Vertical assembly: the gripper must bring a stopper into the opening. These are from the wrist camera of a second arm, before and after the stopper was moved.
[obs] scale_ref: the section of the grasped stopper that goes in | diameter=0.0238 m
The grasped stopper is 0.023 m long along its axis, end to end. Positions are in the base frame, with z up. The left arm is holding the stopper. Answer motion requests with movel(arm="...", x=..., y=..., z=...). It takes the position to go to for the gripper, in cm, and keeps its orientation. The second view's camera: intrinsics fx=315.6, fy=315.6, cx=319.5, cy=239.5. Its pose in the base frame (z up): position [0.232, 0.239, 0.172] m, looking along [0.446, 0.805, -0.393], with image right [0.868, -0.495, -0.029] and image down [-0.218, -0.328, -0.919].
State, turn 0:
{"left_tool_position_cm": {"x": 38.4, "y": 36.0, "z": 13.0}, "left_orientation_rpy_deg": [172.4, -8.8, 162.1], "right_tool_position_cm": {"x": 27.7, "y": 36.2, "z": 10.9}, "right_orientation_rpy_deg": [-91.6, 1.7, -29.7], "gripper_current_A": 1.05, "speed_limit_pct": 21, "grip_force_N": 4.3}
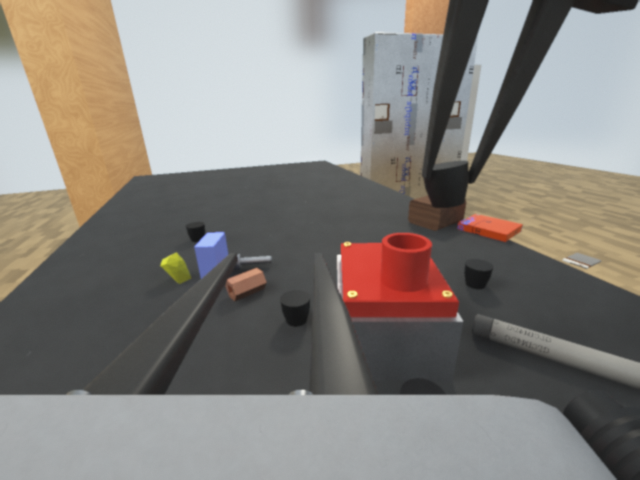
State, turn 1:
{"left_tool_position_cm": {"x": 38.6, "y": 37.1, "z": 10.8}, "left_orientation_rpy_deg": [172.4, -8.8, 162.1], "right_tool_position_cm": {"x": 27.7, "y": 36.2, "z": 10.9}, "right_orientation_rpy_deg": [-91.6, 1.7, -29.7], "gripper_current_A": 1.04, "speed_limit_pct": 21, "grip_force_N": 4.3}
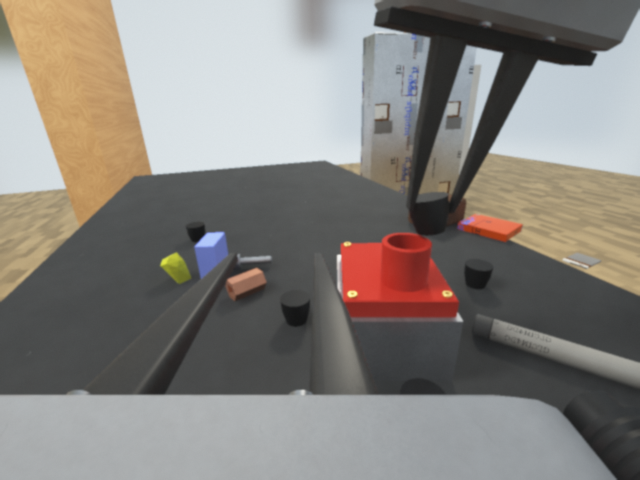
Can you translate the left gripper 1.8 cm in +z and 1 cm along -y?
movel(arm="left", x=38.6, y=36.1, z=12.6)

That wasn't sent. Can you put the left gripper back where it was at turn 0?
movel(arm="left", x=38.4, y=36.0, z=13.0)
